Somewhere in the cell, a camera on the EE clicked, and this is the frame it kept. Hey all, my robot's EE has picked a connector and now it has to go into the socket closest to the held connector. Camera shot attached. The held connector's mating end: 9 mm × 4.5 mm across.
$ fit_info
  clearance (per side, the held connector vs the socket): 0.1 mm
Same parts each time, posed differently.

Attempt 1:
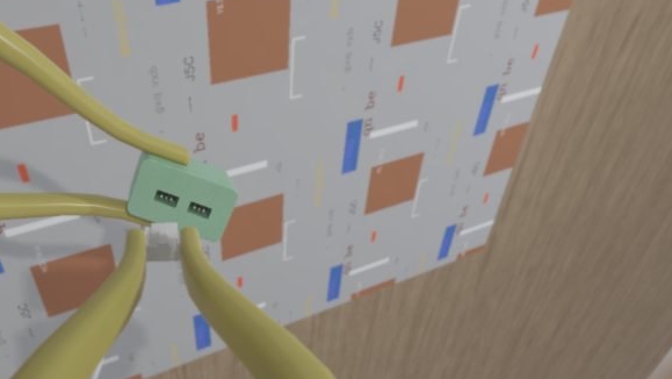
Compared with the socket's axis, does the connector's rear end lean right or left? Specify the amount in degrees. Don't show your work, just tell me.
2 deg left
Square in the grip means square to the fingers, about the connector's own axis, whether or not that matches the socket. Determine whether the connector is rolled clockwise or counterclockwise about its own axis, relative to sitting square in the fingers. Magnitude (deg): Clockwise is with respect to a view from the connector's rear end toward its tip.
0 deg
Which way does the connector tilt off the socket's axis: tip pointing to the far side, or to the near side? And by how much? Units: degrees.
1 deg to the far side
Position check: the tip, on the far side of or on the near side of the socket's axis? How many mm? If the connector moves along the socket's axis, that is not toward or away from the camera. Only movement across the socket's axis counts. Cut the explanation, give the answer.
3.2 mm to the far side

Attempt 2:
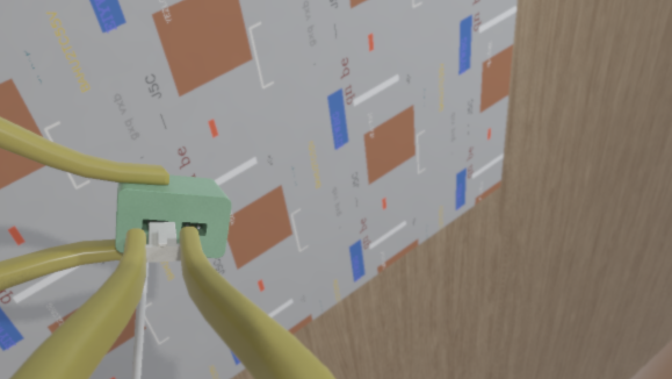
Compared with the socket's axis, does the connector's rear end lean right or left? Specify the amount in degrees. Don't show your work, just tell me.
4 deg left
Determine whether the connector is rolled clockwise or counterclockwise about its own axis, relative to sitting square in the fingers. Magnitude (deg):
0 deg
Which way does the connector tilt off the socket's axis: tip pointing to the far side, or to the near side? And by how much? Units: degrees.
3 deg to the near side
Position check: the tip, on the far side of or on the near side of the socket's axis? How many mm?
0.6 mm to the far side
